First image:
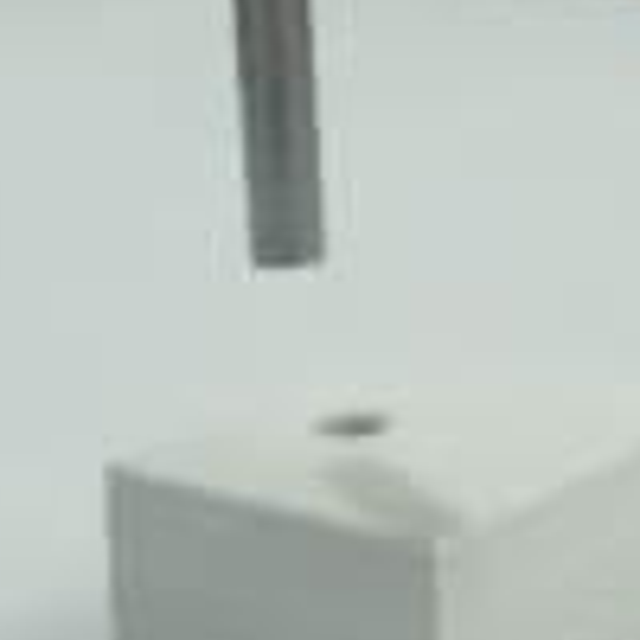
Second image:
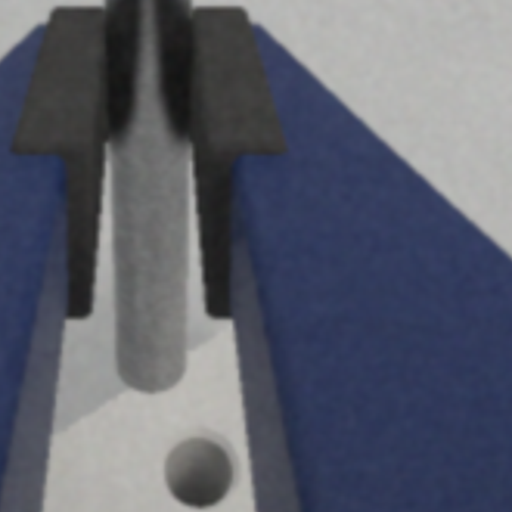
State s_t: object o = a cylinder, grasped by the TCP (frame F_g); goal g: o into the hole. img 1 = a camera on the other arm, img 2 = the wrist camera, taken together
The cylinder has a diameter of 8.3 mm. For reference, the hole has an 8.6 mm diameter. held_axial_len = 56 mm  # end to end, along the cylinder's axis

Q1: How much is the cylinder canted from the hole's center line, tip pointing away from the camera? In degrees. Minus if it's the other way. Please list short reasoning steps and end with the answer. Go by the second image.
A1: Tip at (151, 361)
30 mm back along its center line: (149, 164)
If it were straight, that would be at (152, 189)
The difference has a component of 26.1 px farther from the camera
At about 7.79 px/mm, that's 26.1 / 7.79 = 3.4 mm
Its tail end leans asin(3.4 / 30) = 7° that way, so its tip points closer to the camera
So: -7
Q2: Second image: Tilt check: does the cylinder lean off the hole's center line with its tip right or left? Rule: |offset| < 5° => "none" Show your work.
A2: Tip at (151, 361)
30 mm back along its center line: (149, 164)
If it were straight, that would be at (152, 189)
The difference has a component of 3.8 px left
At about 9.79 px/mm, that's 3.8 / 9.79 = 0.4 mm
Its tail end leans asin(0.4 / 30) = 1° that way, so its tip points right
So: none
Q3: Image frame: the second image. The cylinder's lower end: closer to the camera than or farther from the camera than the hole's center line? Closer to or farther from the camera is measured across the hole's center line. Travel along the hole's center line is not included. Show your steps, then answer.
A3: The second image: tip at (151, 361), hole at (198, 468)
The first image: tip at (288, 262), hole at (349, 422)
Let g be the gap along the axis, d the offset away from the second image's camera, and s the offset to the right in the second image
s ≈ -5.9 mm
In the second image it looks 10.3 mm out along the axis: 0.46 g + 0.89 d + 0.04 s = 10.3
In the first image it looks 17.5 mm out along the axis: 0.95 g + 0.31 d + 0.09 s = 17.5
Solving: g = 18.2 mm, d = 2.4 mm
So: farther
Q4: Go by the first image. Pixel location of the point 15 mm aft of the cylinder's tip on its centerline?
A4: (279, 124)
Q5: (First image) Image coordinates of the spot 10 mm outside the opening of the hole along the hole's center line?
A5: (348, 335)
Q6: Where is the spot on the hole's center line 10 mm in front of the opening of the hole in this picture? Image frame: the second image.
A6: (200, 423)
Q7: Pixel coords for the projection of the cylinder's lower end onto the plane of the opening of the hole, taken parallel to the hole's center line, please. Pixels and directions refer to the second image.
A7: (151, 446)
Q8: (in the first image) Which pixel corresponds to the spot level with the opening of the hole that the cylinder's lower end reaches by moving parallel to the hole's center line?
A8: (292, 421)
